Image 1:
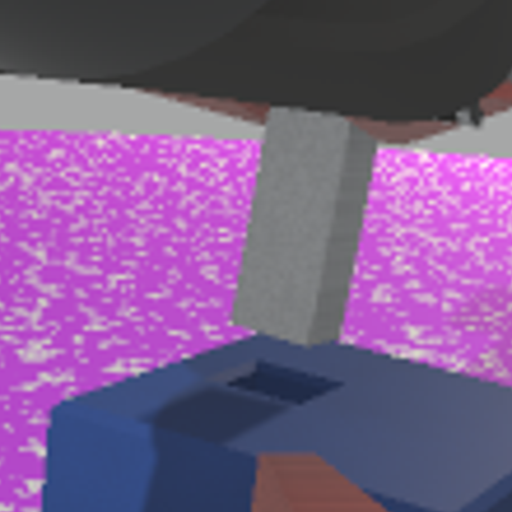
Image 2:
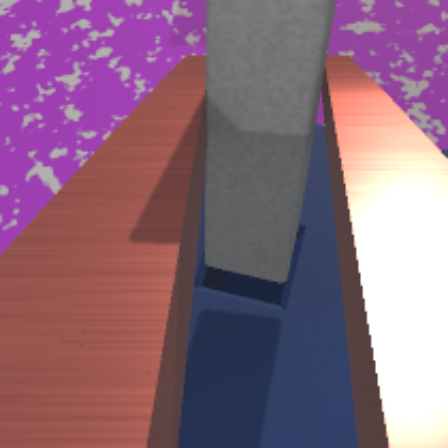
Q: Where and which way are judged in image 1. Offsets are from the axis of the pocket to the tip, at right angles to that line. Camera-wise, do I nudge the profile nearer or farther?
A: farther
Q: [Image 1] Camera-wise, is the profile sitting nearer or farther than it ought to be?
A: nearer
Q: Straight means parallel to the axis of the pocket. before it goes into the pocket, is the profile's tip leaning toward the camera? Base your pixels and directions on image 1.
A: yes
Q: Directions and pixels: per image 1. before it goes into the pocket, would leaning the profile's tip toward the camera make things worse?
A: yes
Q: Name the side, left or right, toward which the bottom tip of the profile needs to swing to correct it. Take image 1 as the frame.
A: right
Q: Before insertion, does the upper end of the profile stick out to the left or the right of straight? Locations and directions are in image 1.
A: right
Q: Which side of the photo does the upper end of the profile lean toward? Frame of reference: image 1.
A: The right.
